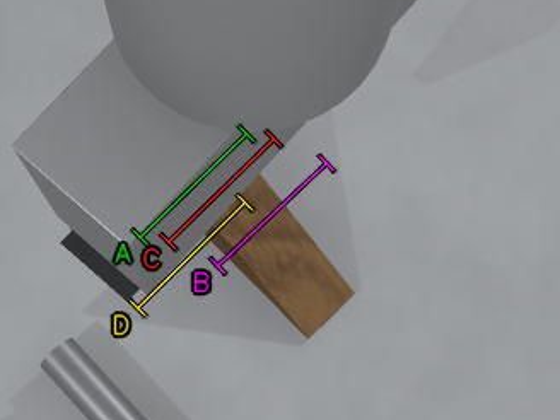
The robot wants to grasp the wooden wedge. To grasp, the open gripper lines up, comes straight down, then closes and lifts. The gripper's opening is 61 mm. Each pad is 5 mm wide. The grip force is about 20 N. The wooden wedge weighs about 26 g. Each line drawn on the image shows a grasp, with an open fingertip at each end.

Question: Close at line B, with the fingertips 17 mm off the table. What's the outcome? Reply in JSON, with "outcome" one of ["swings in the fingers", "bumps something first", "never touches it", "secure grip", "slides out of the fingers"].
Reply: {"outcome": "secure grip"}
